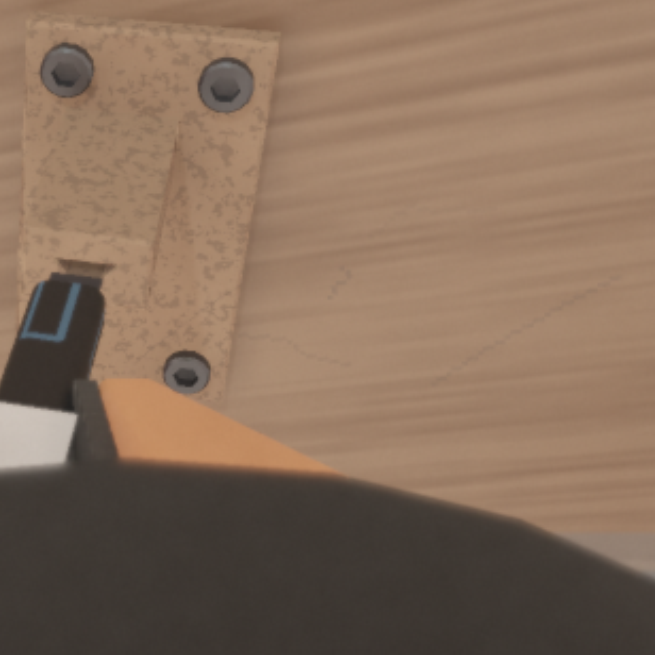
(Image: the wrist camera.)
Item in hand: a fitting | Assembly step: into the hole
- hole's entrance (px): (85, 270)
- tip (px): (77, 280)
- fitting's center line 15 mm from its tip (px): (50, 364)
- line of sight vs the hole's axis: 34°
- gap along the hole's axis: 6.8 mm
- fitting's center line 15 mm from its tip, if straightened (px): (53, 364)
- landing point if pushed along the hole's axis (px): (86, 246)
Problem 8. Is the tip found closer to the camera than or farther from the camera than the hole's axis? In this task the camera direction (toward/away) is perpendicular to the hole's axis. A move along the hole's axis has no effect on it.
closer
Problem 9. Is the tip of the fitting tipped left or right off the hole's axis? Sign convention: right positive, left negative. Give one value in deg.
1
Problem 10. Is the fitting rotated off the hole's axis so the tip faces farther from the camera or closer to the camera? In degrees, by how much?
0°
